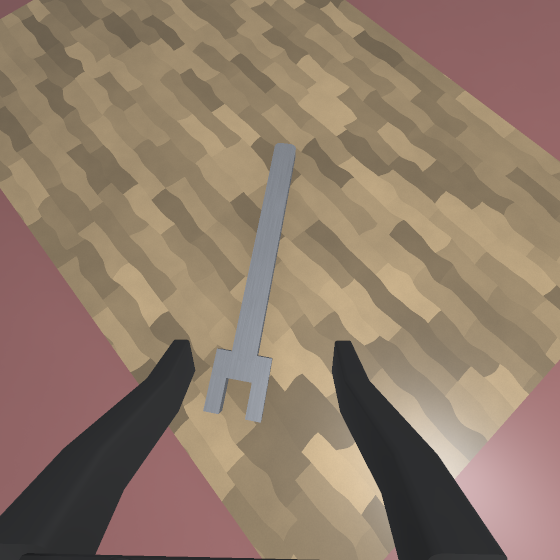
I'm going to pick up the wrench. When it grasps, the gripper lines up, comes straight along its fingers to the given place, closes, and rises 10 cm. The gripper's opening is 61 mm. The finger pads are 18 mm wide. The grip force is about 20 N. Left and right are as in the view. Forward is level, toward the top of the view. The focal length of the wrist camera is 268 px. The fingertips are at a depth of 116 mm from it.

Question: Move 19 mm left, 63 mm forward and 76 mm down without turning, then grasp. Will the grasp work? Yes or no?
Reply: Yes

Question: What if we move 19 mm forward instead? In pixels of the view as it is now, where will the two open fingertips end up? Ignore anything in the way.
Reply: (195, 312) and (331, 312)

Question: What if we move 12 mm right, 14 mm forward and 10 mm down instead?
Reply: (227, 325) and (353, 325)

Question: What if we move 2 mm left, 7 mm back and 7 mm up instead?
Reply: (180, 376) and (332, 377)

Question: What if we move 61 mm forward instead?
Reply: (202, 225) and (327, 225)

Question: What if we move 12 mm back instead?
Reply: (190, 385) and (334, 387)

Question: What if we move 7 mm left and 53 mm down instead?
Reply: (209, 352) and (306, 352)

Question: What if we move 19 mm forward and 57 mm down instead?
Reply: (224, 322) and (316, 322)

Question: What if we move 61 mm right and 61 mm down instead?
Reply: (317, 351) and (411, 352)
